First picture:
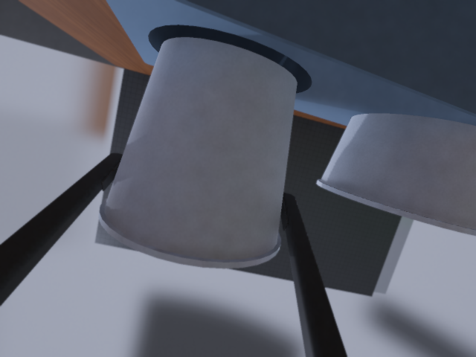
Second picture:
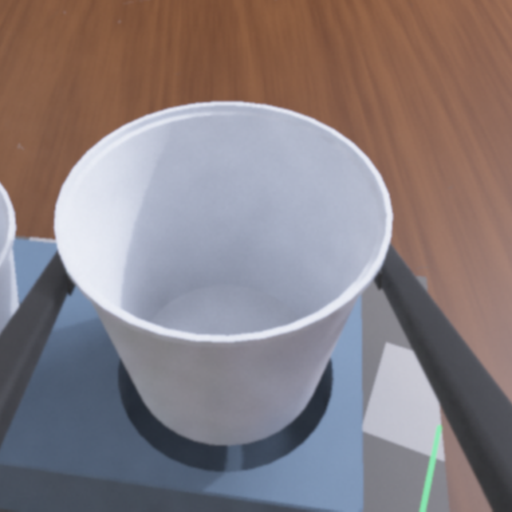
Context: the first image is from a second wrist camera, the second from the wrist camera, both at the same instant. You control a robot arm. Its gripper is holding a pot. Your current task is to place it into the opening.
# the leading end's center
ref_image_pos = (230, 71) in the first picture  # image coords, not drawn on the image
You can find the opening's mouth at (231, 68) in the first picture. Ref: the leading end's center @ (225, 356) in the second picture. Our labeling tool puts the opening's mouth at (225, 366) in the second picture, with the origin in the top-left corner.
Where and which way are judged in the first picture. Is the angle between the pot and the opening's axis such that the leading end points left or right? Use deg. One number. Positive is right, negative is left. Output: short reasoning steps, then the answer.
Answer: Leading end at (230, 71)
50 mm back along its center line: (202, 193)
If it were straight, that would be at (202, 193)
The difference has a component of 0.2 px right
At about 2.4 px/mm, that's 0.2 / 2.4 = 0.1 mm
Its rear end leans asin(0.1 / 50) = 0° that way
Answer: 0

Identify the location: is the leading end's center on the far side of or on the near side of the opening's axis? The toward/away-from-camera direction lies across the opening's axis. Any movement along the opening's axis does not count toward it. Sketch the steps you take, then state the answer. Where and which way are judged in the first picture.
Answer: The first picture: leading end at (230, 71), opening at (231, 68)
The second picture: leading end at (225, 356), opening at (225, 366)
Let g be the gap along the axis, d the offset away from the first picture's camera, and s the offset to the right in the first picture
s ≈ -0.2 mm
In the first picture it looks 0.9 mm out along the axis: 0.97 g + 0.26 d = 0.9
In the second picture it looks 2.5 mm out along the axis: 0.53 g + 0.85 d + 0.03 s = 2.5
Solving: g = 0.2 mm, d = 2.8 mm
Answer: Far side
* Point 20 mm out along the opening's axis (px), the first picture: (219, 121)
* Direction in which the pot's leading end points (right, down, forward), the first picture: [0.24, -0.96, -0.15]
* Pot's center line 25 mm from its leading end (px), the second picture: (224, 302)
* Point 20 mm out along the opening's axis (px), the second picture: (224, 323)
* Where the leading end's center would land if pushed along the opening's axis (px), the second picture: (225, 357)
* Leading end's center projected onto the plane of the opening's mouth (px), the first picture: (230, 70)
